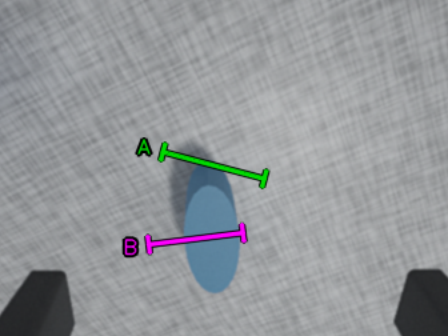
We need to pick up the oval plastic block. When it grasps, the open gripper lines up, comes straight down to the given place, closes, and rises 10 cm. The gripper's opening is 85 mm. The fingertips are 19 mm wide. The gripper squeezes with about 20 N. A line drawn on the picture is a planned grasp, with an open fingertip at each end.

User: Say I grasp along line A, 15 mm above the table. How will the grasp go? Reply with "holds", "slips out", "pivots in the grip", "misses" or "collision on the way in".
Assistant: slips out
